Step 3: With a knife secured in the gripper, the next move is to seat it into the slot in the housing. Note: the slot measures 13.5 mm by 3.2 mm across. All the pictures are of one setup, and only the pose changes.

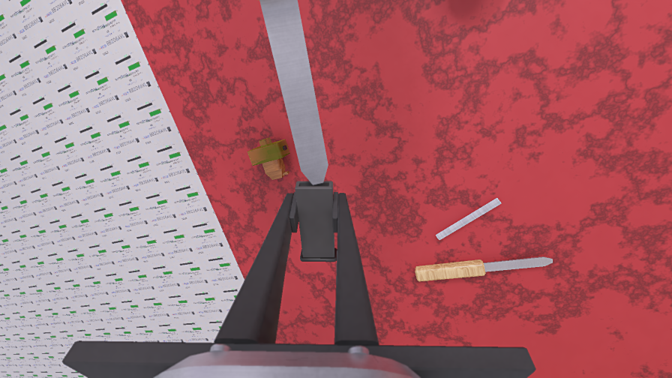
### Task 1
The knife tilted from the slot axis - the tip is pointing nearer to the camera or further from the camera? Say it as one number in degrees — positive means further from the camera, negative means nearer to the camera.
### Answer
-3

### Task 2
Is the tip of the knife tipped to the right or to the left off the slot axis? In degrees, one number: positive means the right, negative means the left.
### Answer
8

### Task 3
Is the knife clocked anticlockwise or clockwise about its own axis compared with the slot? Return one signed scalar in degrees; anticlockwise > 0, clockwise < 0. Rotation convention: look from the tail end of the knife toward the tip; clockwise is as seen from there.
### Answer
11

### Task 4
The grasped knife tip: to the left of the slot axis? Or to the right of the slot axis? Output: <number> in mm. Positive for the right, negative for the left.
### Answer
1.7
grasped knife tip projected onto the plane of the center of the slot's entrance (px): (318, 185)

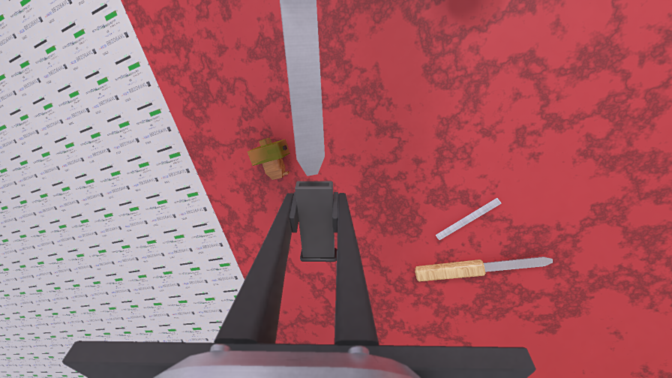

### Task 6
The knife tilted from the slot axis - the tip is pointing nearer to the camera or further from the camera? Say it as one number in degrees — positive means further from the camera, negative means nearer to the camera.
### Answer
-4

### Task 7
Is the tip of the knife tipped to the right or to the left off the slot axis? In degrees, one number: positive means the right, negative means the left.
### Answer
0

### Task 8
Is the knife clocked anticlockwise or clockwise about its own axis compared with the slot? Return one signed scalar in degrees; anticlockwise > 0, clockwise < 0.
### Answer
19

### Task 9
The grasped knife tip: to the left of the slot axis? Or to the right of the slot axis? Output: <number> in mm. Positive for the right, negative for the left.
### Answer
-0.6
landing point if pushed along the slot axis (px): (313, 186)
